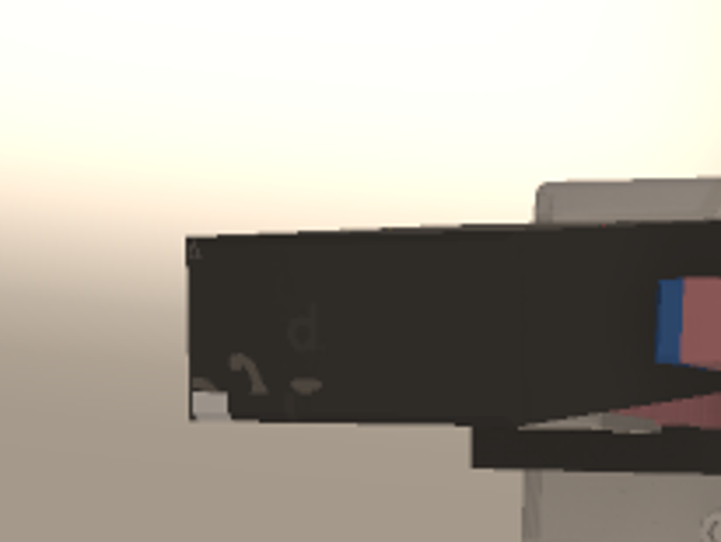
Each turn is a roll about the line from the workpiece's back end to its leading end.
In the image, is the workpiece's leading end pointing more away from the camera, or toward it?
toward

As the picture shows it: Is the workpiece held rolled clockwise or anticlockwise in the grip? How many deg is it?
0.1° anticlockwise
